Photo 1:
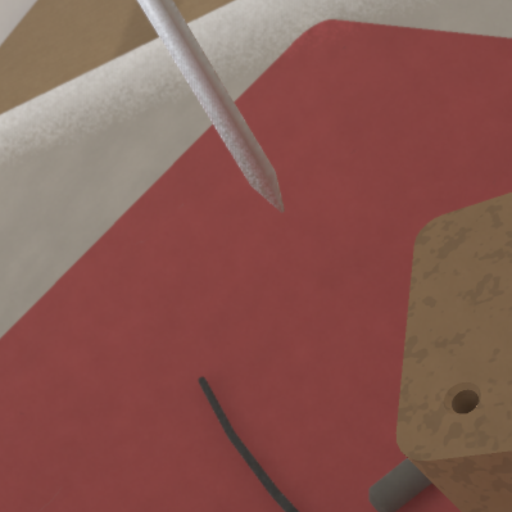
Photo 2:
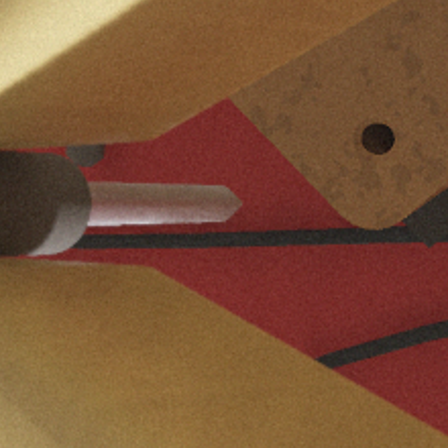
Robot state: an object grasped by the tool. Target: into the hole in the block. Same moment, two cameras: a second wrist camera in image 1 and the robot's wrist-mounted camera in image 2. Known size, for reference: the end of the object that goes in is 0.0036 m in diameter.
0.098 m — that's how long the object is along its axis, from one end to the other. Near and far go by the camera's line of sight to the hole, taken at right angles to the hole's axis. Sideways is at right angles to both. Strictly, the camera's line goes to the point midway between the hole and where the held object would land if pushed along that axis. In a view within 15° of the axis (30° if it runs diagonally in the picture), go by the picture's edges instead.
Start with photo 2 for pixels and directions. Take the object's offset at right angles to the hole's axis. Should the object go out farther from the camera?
No
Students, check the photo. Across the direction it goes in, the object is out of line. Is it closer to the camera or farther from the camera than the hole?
Farther
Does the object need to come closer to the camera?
Yes.
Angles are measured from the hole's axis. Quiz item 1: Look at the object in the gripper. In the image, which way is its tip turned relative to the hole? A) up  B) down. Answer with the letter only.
B
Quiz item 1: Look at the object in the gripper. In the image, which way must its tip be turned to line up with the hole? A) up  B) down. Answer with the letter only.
A
